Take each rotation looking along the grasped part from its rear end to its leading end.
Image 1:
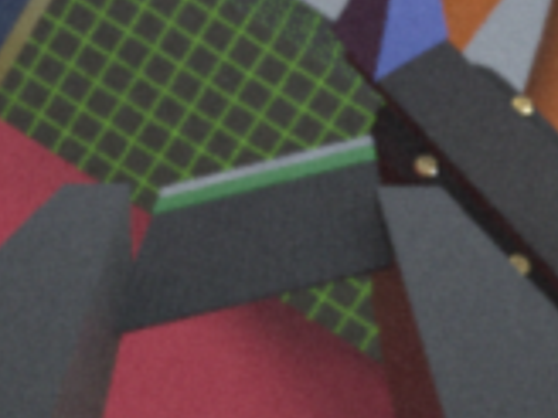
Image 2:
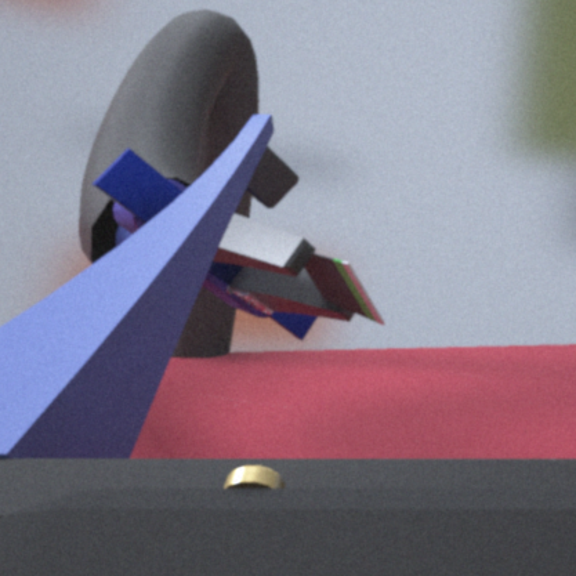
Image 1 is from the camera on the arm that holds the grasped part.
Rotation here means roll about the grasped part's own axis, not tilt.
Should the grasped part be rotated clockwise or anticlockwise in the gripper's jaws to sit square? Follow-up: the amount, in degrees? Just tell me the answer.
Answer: clockwise, 16.2°
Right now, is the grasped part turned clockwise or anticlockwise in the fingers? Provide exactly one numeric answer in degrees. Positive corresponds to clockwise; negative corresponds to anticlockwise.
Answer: -16.2
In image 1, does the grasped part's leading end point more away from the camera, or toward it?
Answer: away
